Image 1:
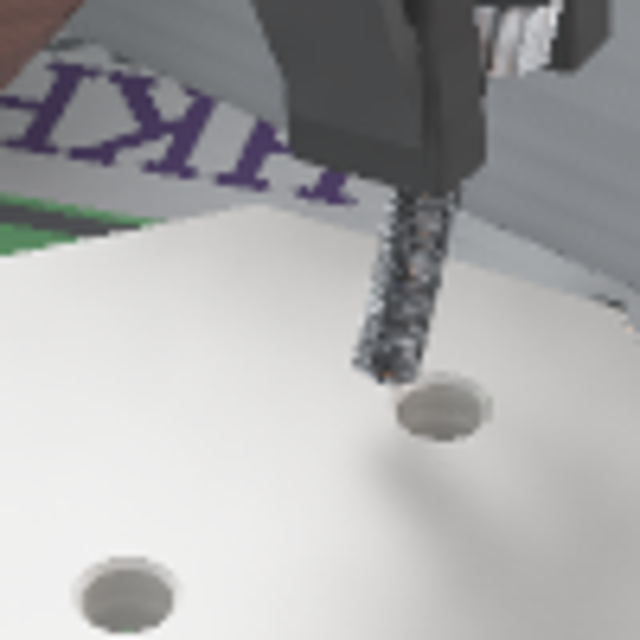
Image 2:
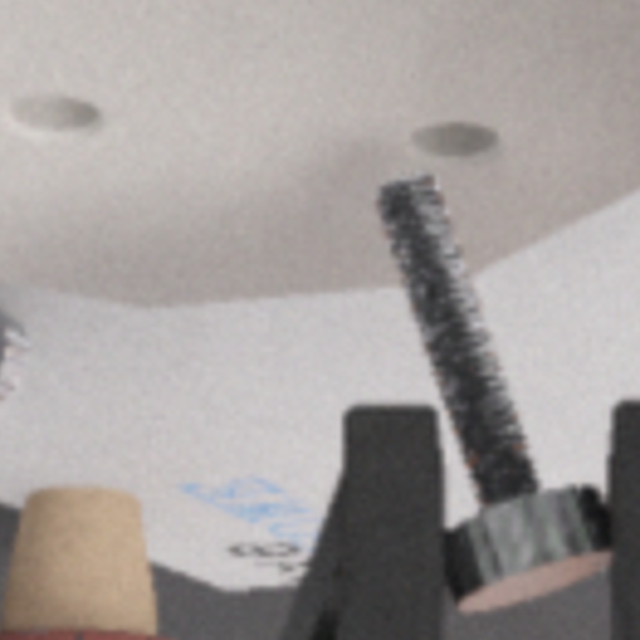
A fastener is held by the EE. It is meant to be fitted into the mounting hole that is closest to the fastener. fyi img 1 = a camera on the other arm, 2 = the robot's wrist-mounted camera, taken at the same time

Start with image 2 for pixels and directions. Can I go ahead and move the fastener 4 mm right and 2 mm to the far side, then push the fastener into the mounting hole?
No. Swing the fastener's back end 18° left, pivoting on its tip. Then make that move, and push it straight in.

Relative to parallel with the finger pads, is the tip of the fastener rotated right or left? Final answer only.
Left

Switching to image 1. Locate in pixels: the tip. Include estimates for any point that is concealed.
(384, 371)

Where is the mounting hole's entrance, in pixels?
(441, 406)

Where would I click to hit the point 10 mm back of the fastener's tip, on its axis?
(414, 244)

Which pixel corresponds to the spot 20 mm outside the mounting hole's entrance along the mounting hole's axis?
(450, 181)

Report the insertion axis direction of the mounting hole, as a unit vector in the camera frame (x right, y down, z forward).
[-0.02, 0.85, 0.53]

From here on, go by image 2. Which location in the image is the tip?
(403, 187)

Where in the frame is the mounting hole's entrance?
(455, 145)

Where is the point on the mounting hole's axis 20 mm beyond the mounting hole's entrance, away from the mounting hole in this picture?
(457, 401)

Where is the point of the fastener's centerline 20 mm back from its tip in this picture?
(491, 441)

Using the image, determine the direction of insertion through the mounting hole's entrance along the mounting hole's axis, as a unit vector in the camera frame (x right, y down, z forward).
[-0.01, -0.98, 0.19]

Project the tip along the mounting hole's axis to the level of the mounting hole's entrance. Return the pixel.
(404, 131)

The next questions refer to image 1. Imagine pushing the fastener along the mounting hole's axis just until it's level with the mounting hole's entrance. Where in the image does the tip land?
(383, 420)

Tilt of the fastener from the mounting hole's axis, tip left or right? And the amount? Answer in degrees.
10° left
